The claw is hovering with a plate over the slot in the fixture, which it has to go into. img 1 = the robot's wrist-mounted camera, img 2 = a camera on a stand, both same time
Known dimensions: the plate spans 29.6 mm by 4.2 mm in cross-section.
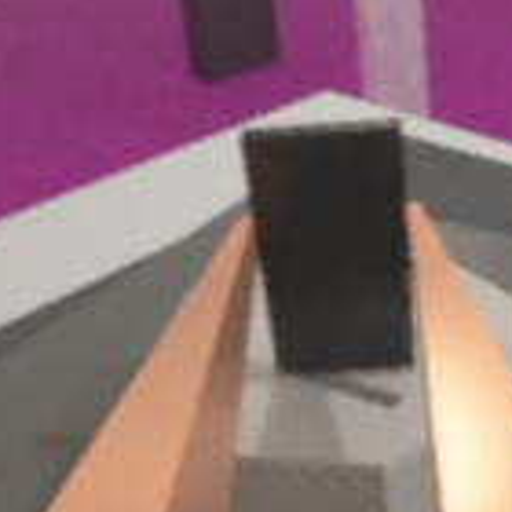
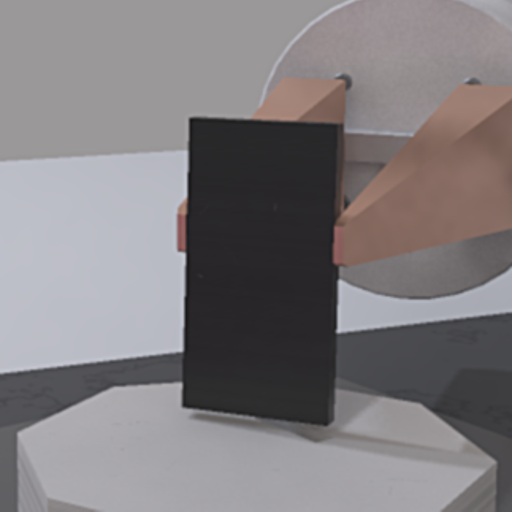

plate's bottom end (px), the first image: (346, 366)
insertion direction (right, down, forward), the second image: [0.01, 0.99, 0.14]
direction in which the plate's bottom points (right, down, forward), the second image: [-0.02, 1.00, 0.06]
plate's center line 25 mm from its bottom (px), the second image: (260, 287)
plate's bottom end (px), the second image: (256, 414)
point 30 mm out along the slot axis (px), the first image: (323, 262)
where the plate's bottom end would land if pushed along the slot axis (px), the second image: (256, 423)
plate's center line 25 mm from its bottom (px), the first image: (336, 272)
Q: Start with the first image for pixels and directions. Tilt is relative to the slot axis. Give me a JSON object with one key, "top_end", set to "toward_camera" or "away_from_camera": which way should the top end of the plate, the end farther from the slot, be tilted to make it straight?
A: {"top_end": "away_from_camera"}
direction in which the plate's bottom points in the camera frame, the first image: [0.09, 0.90, 0.43]
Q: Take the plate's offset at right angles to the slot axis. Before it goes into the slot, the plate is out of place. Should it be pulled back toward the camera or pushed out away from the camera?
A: Pulled back
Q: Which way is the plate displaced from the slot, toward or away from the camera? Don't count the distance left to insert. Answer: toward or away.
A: away
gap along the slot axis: 2 mm
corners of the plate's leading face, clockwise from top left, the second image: (181, 408), (188, 403), (334, 421), (328, 426)
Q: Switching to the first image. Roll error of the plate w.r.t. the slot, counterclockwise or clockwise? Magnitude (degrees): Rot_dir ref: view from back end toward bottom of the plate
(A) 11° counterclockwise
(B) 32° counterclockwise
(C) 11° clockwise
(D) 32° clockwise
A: B
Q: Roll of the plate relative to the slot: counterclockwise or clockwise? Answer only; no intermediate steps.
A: counterclockwise
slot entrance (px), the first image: (337, 383)
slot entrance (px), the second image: (272, 419)
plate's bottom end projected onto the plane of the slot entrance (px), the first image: (347, 372)
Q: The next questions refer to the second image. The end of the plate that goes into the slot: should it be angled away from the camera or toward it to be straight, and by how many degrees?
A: Away from the camera, 5°
